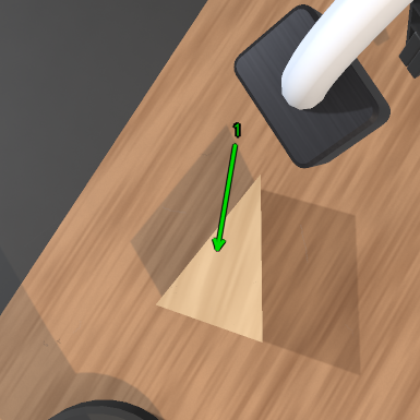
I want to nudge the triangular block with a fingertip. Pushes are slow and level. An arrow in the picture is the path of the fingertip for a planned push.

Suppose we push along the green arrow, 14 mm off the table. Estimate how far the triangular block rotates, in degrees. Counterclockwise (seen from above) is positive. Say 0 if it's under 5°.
-20
